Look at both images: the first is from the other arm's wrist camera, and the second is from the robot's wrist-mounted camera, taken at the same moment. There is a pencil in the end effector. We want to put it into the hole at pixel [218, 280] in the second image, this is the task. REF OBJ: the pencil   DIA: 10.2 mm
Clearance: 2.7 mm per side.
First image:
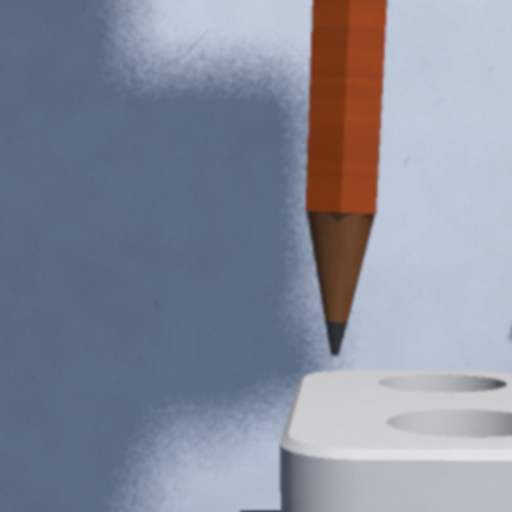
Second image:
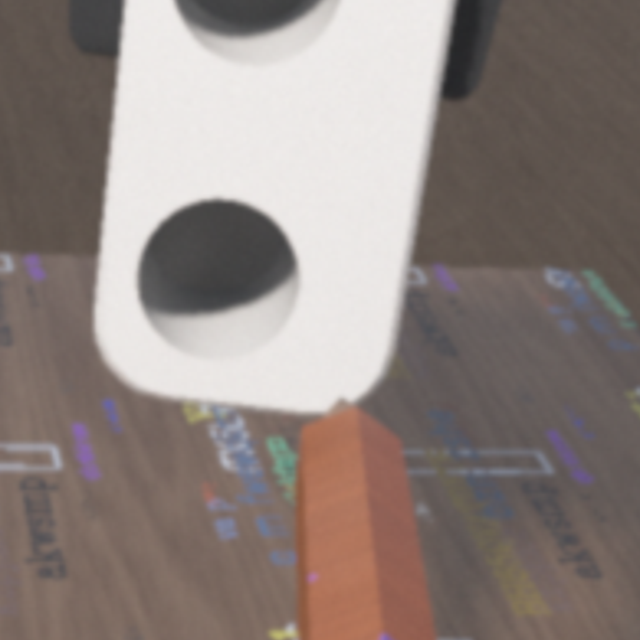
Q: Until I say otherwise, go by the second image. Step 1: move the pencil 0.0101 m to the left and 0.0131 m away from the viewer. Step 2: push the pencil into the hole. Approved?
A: No. That move goes the wrong way. Swing the pencil's tail end 2.1° to the right, pivoting on its leading end. Shift the pencil 0.0101 m to the left and 0.0131 m toward the viewer. Then slide it straight in.
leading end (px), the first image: (334, 355)
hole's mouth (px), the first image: (442, 382)
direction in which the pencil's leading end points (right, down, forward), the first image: [-0.04, 0.96, 0.28]
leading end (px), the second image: (341, 402)
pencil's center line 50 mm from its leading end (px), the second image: (360, 593)
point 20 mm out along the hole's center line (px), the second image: (221, 339)
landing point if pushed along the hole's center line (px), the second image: (339, 395)
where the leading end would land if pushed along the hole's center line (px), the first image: (334, 372)
